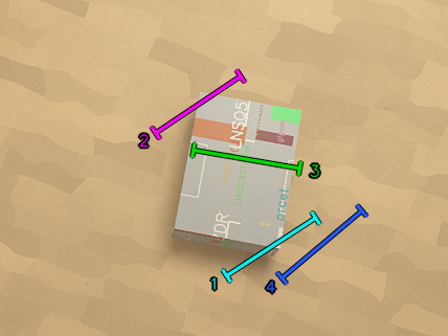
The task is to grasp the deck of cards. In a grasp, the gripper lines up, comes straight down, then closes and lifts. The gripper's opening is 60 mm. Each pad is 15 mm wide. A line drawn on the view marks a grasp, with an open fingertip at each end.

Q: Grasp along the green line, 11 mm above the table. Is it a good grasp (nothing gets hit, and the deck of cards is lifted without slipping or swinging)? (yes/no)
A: no
